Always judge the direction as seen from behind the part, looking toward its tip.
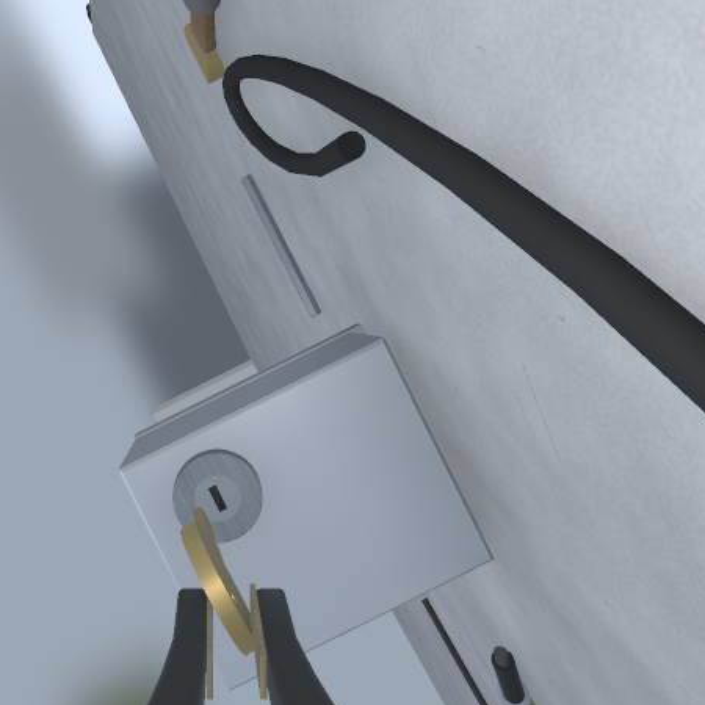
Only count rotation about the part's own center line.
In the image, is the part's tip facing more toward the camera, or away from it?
away

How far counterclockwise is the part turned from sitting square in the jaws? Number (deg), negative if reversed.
+30
